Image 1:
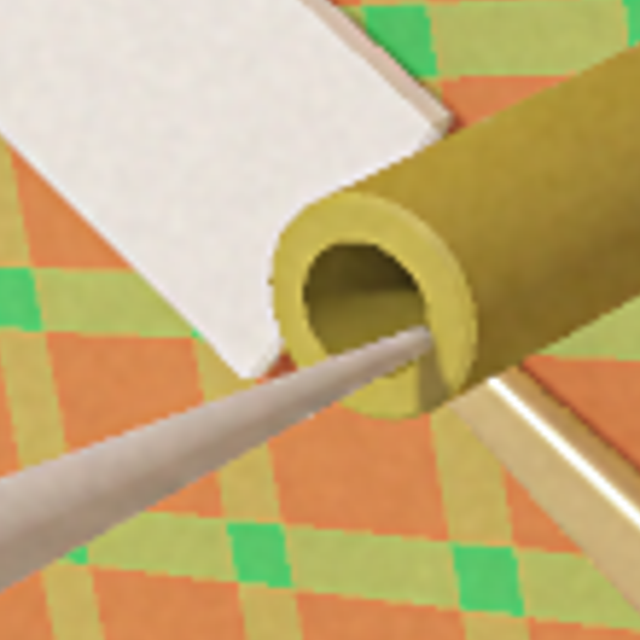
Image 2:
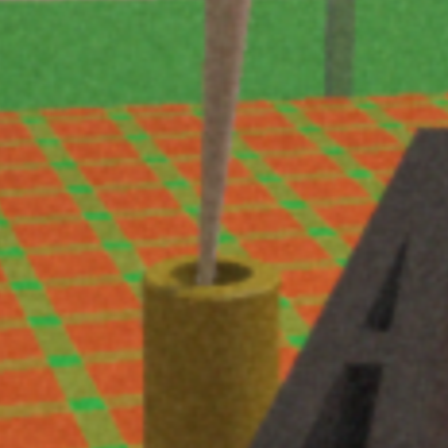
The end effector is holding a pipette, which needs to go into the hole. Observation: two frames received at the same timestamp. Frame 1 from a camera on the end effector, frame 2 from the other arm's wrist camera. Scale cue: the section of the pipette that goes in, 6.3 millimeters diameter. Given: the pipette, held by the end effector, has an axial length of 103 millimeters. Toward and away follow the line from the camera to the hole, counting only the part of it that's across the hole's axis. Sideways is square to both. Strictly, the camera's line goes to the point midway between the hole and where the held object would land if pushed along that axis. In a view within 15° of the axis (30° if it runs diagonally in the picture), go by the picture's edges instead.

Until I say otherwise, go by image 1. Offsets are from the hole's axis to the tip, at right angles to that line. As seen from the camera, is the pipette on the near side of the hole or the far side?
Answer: near
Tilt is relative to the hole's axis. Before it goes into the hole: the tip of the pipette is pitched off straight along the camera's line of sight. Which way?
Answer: Away from the lens
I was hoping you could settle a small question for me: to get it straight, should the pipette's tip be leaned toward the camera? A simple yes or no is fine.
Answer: Yes
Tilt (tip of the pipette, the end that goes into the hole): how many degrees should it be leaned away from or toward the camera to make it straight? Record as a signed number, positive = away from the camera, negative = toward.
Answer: -4°
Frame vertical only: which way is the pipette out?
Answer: Toward the bottom
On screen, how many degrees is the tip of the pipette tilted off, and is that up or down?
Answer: 2°, down
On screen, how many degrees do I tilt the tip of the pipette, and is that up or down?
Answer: 2°, up
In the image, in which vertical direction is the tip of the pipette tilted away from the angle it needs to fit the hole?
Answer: Down
